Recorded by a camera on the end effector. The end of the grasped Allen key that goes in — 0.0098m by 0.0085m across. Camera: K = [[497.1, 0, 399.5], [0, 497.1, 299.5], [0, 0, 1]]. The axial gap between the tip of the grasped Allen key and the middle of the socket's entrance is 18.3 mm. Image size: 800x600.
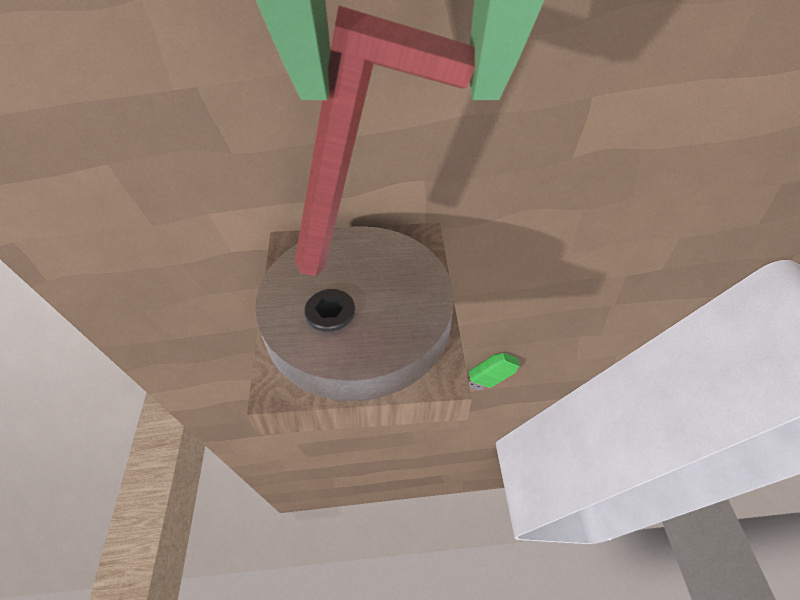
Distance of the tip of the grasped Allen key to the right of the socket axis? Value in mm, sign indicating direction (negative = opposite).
-3.8
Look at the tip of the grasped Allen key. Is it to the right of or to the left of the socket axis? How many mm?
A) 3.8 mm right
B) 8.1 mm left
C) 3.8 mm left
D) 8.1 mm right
C
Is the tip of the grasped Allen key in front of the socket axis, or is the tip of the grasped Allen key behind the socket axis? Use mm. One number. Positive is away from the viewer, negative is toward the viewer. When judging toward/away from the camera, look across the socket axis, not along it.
3.8
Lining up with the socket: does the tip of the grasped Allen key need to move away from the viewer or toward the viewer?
Toward
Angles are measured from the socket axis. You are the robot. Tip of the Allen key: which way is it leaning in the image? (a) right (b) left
b
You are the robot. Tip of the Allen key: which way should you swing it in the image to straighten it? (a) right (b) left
a
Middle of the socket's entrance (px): [329, 307]
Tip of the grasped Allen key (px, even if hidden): [309, 266]
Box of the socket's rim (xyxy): [315, 297, 343, 318]
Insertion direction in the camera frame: [0.01, 0.63, 0.78]
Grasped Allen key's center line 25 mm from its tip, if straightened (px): [296, 207]
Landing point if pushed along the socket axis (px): [317, 301]
